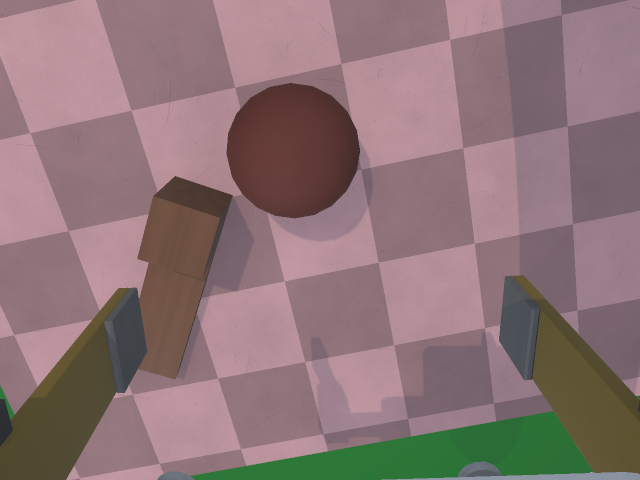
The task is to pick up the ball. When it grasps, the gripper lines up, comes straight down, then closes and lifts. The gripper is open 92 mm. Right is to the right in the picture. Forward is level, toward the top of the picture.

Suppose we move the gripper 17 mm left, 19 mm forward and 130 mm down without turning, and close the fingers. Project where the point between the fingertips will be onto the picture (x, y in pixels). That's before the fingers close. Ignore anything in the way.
(281, 150)

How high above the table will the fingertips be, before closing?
41 mm

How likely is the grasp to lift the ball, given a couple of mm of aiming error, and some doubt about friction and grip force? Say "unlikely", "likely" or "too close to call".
too close to call

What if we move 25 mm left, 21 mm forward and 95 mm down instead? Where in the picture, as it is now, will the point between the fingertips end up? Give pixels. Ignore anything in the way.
(258, 160)

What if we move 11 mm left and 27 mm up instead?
(273, 373)
